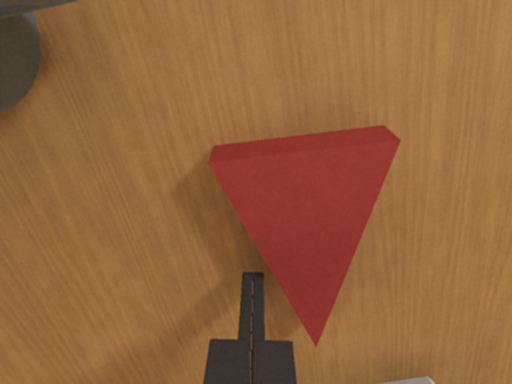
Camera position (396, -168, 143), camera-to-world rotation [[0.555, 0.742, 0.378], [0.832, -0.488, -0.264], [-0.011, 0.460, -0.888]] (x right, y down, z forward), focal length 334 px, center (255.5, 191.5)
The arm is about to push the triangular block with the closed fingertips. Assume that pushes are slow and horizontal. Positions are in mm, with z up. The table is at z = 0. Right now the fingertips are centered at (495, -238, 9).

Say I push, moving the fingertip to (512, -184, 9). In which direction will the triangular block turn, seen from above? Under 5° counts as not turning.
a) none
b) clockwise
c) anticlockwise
c

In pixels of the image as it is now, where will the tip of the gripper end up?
(360, 256)

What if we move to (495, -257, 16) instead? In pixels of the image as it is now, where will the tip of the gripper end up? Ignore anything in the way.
(222, 305)

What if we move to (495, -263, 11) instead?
(214, 302)
